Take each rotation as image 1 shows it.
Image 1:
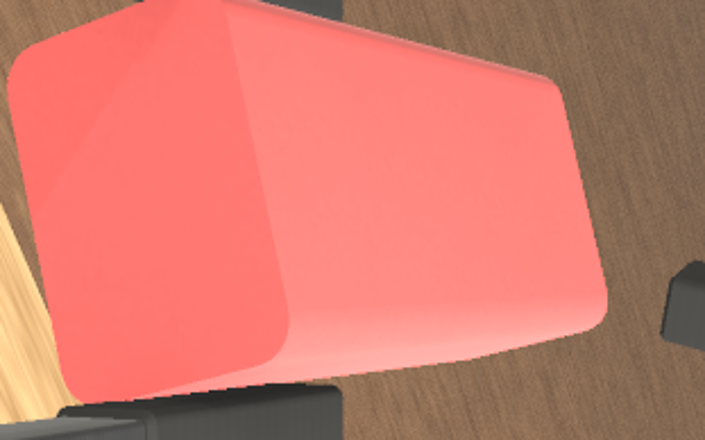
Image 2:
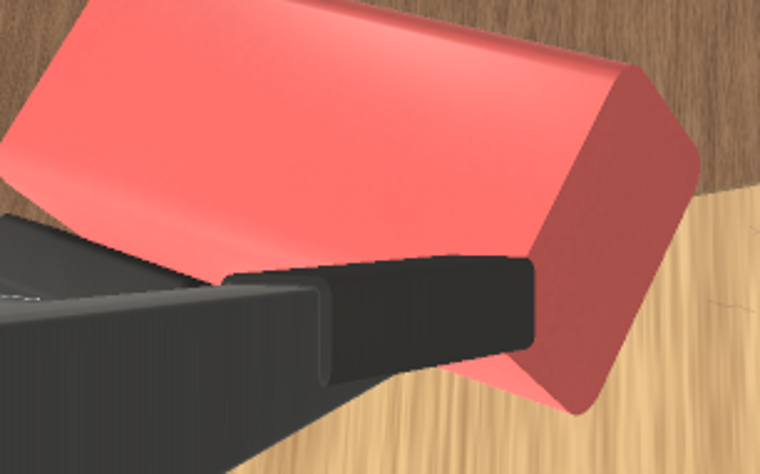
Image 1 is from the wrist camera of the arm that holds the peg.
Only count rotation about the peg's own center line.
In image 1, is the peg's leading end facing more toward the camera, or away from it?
Away
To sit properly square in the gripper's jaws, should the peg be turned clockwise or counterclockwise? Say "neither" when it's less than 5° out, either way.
Clockwise
